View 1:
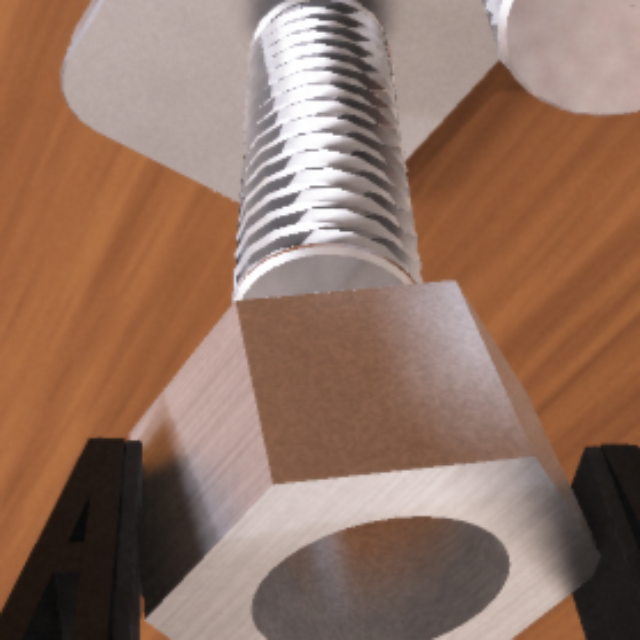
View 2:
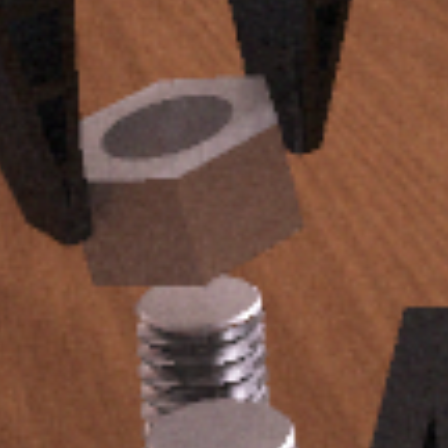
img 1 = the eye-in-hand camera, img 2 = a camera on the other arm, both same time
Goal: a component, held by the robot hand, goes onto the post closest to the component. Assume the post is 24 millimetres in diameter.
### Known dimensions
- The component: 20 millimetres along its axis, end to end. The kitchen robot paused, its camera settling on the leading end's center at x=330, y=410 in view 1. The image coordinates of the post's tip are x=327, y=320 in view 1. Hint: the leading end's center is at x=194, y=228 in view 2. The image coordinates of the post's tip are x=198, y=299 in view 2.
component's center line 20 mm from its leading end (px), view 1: x=379, y=587
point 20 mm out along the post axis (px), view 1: x=332, y=464
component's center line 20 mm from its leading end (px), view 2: x=167, y=128
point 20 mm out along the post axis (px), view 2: x=192, y=192
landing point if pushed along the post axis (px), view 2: x=199, y=299
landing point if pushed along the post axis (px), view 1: x=328, y=319
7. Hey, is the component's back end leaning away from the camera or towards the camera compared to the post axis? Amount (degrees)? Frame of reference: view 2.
towards, 5°
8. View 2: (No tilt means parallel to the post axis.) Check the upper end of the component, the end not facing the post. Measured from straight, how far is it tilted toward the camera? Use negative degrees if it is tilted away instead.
5°
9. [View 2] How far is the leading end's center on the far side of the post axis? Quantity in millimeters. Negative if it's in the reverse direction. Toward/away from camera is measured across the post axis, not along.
-0.1
